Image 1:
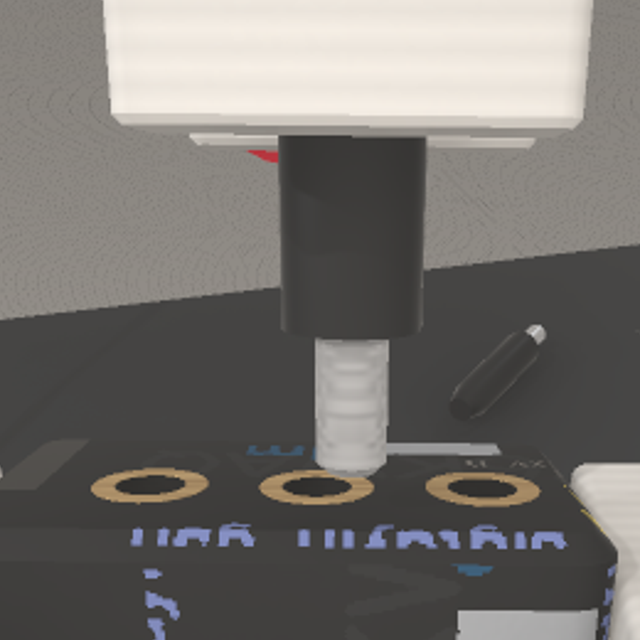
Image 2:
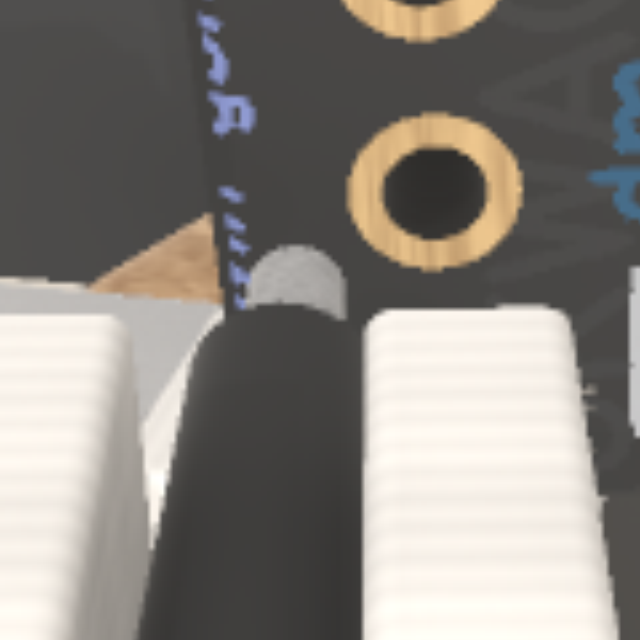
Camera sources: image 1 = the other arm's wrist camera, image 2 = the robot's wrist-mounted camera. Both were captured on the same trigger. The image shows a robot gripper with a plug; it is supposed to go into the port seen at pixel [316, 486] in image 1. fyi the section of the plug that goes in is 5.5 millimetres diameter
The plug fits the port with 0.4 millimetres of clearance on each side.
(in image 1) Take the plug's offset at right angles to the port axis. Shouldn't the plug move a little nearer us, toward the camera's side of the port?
No
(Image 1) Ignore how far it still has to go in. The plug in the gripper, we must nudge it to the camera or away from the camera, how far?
Away from the camera, 8.2 mm.
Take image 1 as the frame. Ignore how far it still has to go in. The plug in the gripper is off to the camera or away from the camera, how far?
To the camera, 8.2 mm.
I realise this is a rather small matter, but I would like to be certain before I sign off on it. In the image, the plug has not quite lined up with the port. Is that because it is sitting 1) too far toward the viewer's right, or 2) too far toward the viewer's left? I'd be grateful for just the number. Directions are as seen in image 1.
1
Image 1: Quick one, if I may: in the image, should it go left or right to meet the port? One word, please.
left
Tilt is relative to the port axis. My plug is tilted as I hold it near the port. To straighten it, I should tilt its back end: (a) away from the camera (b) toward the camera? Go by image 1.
a
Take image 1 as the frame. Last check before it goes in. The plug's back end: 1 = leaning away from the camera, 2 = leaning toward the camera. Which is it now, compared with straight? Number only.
2
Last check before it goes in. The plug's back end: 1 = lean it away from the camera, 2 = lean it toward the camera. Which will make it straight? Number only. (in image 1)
1
